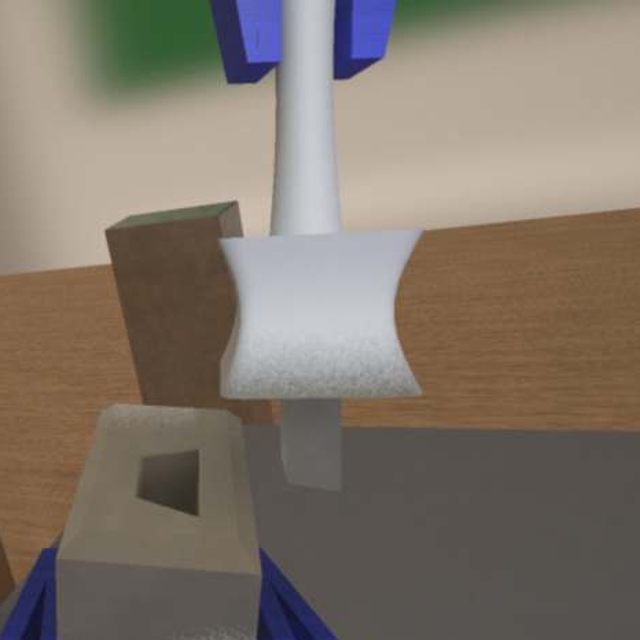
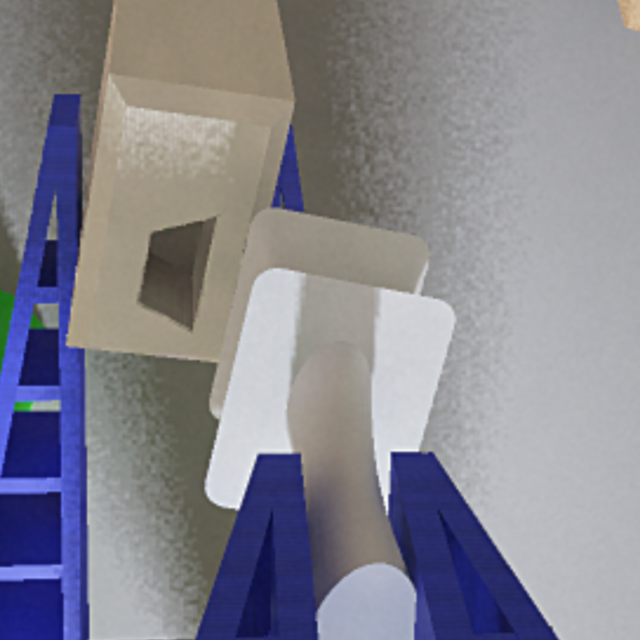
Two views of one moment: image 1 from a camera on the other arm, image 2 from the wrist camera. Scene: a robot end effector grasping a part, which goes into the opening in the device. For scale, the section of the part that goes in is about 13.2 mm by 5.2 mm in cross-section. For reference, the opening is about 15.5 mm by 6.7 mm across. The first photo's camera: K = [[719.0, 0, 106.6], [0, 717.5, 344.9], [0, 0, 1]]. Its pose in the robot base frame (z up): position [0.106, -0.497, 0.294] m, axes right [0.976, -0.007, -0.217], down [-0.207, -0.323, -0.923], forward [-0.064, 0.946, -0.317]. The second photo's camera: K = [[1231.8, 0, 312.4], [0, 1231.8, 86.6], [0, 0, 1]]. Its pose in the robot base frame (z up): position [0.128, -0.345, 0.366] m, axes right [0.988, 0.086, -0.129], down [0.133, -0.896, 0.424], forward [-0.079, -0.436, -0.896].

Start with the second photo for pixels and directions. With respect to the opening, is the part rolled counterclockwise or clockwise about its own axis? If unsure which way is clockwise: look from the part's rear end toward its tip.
clockwise
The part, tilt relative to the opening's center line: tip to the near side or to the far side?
far side
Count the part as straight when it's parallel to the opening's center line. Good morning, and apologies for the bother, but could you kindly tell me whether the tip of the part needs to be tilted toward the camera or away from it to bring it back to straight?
Toward
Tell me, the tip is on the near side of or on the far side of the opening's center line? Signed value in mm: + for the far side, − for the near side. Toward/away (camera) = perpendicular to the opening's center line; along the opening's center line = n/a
2.7
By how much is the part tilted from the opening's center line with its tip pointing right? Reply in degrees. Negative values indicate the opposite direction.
2
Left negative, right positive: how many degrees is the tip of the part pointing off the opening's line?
2°
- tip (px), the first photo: (307, 472)
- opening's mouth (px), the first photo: (169, 476)
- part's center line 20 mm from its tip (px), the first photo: (305, 294)
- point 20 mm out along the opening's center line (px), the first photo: (176, 307)
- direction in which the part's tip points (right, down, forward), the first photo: [0.05, 0.99, 0.14]
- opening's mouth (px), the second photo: (175, 272)
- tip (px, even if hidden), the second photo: (312, 285)
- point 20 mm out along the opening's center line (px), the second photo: (174, 391)
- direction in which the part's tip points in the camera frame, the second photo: [-0.06, -0.26, 0.96]
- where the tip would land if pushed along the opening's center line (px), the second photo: (311, 280)
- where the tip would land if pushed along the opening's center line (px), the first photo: (306, 480)
